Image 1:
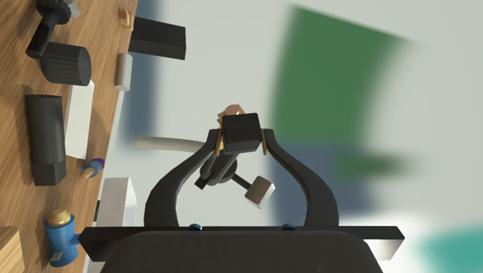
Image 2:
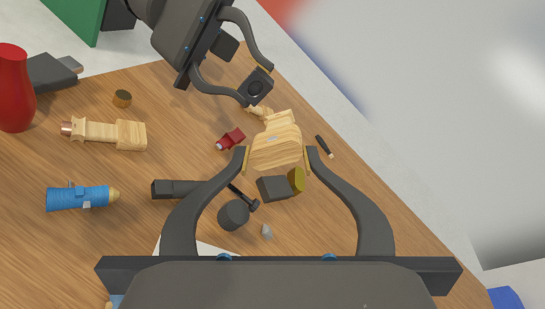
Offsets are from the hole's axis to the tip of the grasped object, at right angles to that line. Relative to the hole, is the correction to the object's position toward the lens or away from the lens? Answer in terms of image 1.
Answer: Toward the lens
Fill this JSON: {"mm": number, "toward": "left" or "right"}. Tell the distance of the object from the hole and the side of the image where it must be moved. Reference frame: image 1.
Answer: {"mm": 11.3, "toward": "right"}
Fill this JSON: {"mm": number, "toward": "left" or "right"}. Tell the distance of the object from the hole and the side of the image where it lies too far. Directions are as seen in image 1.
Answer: {"mm": 11.3, "toward": "left"}
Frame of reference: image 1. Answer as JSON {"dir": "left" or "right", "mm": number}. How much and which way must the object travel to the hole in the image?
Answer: {"dir": "right", "mm": 11.3}
